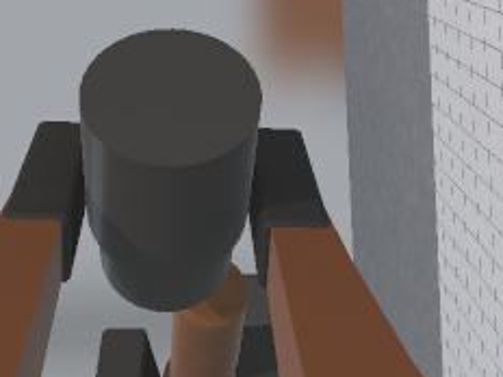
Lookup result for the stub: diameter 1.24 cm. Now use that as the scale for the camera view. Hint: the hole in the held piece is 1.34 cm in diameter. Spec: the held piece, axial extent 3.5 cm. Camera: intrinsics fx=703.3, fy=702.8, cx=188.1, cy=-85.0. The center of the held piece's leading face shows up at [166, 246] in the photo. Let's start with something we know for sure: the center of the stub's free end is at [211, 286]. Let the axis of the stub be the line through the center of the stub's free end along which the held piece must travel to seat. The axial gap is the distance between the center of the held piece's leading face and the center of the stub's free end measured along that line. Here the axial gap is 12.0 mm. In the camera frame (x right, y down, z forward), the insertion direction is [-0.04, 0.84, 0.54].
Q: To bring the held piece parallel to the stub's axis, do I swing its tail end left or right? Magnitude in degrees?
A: 0.2° right
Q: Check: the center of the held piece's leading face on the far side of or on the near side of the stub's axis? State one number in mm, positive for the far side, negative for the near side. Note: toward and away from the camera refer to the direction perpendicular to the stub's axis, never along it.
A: -1.0
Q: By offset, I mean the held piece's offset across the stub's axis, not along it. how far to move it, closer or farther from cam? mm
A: farther, 1.0 mm
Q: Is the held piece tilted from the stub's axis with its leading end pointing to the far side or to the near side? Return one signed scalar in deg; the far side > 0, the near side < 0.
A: -0.2
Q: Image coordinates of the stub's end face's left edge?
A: [179, 284]
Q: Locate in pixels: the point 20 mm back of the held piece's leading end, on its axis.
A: [168, 163]
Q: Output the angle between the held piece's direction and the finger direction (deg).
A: 70.0
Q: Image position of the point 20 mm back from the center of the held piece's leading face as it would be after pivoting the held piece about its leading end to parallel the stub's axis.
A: [169, 164]
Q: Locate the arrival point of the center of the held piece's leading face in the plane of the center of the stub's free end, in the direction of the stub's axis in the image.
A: [164, 288]
